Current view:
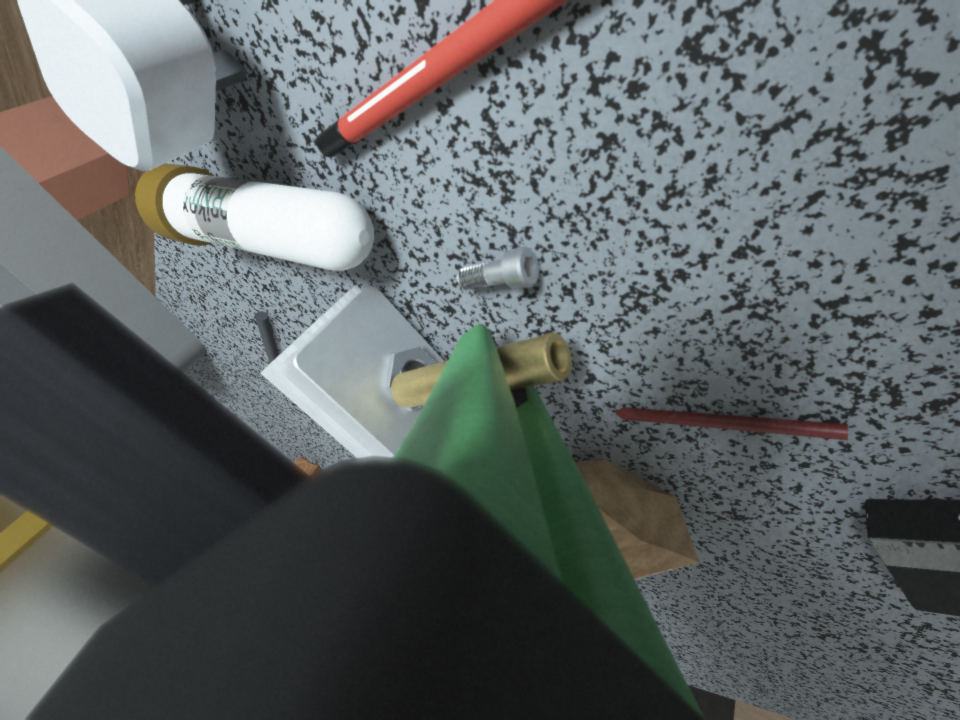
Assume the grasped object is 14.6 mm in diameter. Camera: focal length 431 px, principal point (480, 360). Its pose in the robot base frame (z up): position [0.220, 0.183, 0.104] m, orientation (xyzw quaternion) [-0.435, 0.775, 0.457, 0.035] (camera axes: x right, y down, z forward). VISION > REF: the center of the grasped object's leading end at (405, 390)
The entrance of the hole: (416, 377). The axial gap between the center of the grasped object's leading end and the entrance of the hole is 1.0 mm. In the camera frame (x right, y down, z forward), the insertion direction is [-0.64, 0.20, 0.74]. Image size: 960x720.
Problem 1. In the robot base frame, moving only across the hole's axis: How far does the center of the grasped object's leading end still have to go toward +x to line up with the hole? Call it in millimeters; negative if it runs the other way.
-0.8
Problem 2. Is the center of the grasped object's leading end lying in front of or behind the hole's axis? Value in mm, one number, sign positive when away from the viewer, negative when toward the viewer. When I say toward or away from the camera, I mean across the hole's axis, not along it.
-7.6
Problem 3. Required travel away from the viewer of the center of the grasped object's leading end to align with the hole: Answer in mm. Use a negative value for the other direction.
7.6
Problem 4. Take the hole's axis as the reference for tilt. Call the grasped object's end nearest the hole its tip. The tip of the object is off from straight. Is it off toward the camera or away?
toward
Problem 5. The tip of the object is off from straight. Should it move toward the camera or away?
away
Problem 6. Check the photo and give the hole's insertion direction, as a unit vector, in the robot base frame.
[0.00, 1.00, 0.00]
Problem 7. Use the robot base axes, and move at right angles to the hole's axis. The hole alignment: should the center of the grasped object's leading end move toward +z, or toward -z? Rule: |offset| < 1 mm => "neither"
-z
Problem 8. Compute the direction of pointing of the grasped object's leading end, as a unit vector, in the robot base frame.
[0.09, 0.99, 0.07]
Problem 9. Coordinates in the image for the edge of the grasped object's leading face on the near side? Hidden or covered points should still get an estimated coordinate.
(391, 394)
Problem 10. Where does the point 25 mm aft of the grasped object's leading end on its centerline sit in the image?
(447, 381)
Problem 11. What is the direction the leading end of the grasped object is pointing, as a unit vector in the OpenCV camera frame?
[-0.73, 0.18, 0.66]
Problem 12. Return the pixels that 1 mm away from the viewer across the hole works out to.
2.0
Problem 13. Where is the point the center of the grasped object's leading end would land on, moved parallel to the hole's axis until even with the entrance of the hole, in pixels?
(404, 390)
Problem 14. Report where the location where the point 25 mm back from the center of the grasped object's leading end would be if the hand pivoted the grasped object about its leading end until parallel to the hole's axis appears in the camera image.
(441, 379)
